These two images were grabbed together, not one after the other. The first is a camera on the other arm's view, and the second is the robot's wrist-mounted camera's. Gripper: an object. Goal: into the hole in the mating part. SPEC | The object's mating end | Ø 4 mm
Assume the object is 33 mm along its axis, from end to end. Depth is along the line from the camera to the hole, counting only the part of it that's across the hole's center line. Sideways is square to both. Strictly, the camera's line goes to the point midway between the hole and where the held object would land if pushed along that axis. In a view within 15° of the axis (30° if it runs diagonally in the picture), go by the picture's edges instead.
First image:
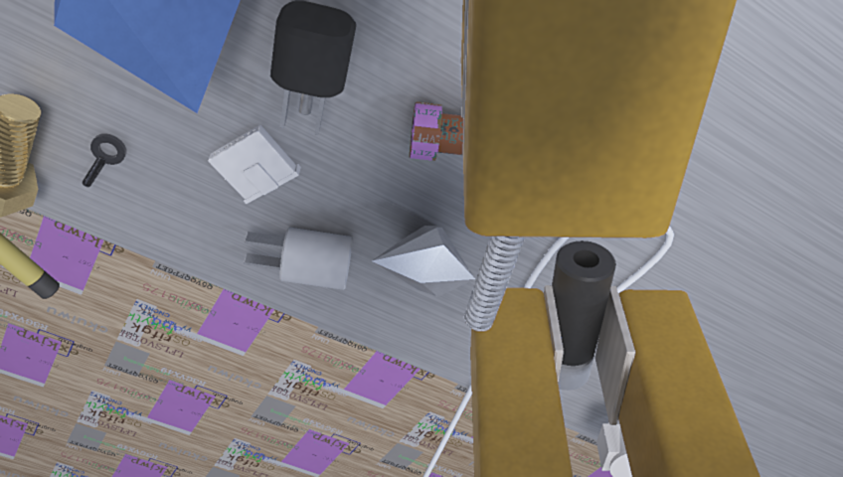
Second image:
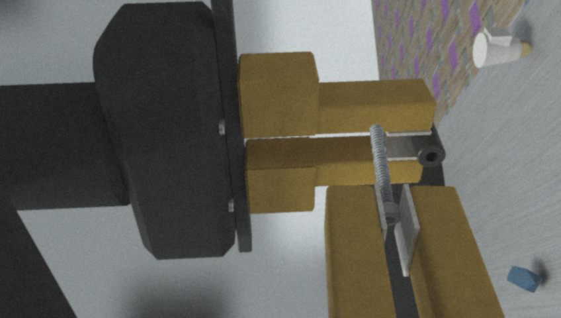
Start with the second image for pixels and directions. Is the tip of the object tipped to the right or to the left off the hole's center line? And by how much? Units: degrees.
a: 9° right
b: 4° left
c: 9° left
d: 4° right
d
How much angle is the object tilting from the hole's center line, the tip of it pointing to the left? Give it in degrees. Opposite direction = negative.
-4
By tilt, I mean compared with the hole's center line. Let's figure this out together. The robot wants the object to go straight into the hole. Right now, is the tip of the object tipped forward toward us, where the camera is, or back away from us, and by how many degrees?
Forward toward us, 10 degrees.
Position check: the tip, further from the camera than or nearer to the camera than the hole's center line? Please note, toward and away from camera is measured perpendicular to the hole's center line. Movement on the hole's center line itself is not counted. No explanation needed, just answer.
nearer
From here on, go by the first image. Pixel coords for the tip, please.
x=477, y=320
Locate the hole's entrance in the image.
x=586, y=258
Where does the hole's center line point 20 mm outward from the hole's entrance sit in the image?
x=606, y=157
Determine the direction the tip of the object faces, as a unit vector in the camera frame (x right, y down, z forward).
[-0.18, 0.73, 0.66]
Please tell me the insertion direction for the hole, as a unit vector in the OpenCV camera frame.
[0.01, 0.74, 0.67]
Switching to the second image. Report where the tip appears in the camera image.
x=375, y=128
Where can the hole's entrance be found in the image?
x=431, y=157
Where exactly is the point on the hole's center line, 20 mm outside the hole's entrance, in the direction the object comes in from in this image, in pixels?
x=445, y=196
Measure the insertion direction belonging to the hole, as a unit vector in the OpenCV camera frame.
[0.04, -0.62, 0.78]
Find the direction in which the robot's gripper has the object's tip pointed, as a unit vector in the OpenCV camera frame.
[0.03, -0.76, 0.65]
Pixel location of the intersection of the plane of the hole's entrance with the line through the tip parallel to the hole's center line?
x=372, y=110
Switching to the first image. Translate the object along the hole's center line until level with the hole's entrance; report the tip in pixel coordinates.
x=474, y=367
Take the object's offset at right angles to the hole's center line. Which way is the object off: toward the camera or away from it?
Toward the camera, 25.4 mm.
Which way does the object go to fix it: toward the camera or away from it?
Away from the camera, 25.4 mm.
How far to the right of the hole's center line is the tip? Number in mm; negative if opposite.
-14.0
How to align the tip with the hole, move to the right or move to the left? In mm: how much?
right, 14.0 mm
